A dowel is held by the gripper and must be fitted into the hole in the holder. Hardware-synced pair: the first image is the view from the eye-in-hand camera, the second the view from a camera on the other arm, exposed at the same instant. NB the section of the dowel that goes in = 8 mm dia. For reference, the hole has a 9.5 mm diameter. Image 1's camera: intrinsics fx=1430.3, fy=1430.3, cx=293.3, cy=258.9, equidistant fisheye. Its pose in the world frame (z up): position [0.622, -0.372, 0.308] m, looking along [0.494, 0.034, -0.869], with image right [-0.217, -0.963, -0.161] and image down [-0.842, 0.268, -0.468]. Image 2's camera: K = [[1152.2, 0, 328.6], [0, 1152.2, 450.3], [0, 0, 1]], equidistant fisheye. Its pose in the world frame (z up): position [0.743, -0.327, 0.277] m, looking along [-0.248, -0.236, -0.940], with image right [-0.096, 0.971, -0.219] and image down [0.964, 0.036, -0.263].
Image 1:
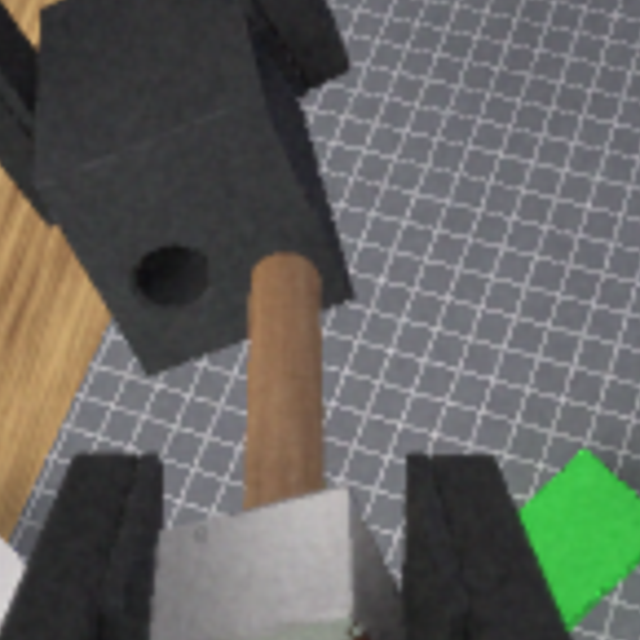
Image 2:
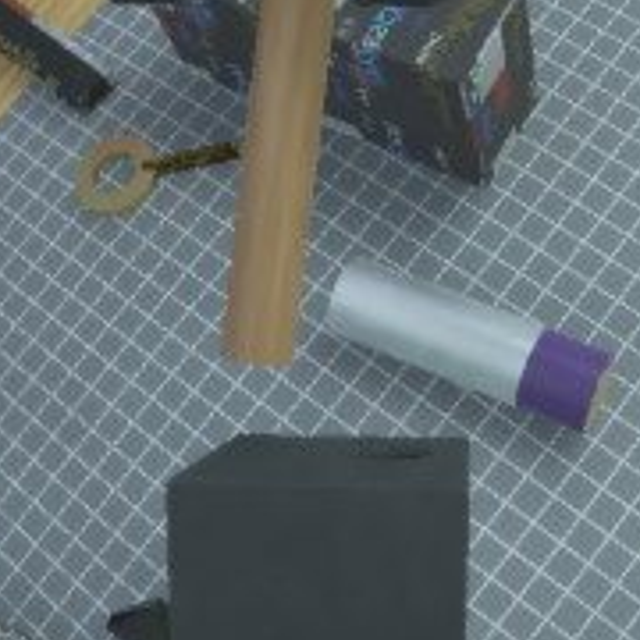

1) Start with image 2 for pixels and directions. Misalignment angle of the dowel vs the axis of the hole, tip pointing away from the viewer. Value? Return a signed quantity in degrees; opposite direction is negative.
+3
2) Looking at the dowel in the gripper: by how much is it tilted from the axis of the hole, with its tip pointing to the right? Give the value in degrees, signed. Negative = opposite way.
-7
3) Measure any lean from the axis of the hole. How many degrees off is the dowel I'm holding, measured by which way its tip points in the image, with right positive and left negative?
-7°
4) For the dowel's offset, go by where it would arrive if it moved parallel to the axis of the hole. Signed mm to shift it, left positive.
-14.1 mm
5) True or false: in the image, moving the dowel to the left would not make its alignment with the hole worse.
False
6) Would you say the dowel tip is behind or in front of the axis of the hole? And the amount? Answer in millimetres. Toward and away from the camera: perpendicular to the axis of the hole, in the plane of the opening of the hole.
Behind, 0.2 mm
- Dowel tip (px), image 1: (285, 280)
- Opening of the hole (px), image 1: (174, 281)
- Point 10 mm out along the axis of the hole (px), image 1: (180, 331)
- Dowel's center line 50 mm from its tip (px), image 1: (284, 614)
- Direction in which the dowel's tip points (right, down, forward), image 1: [0.00, -0.59, 0.81]
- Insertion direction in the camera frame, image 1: [-0.13, -0.59, 0.80]
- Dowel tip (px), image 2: (256, 360)
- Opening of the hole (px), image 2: (384, 451)
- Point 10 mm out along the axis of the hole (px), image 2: (384, 362)
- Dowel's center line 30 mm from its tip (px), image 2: (287, 89)
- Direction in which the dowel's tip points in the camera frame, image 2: [-0.12, 0.97, 0.20]
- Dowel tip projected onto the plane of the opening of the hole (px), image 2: (257, 451)
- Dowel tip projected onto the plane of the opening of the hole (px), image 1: (274, 231)
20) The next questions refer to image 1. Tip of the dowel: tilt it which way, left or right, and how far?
7° to the left
